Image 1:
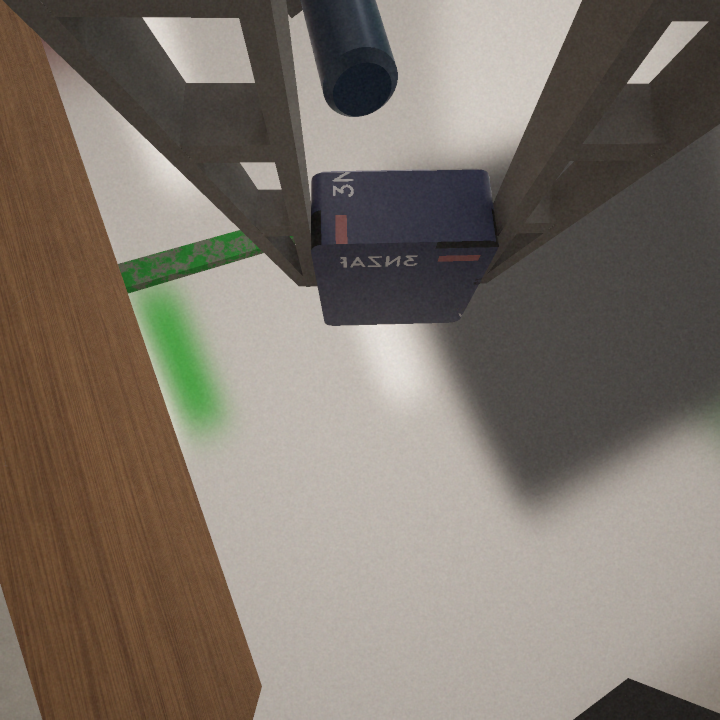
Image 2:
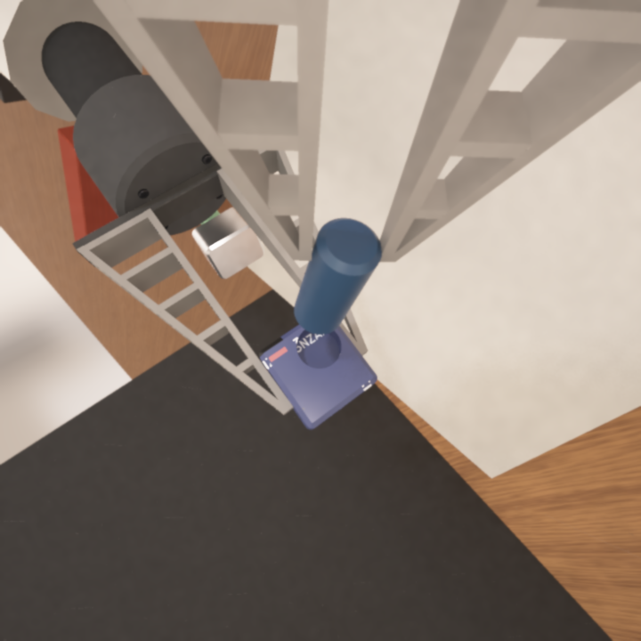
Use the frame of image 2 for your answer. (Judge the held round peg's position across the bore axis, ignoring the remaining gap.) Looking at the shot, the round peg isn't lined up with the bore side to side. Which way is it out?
Left
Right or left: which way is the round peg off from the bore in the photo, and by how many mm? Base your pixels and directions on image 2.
Left, 2.0 mm
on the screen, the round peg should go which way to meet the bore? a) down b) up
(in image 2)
a
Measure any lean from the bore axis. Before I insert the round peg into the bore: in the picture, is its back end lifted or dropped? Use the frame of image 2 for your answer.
Lifted
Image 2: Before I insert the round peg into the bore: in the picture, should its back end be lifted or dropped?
Dropped
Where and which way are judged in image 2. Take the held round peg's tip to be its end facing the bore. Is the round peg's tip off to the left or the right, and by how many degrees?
The left, 8°
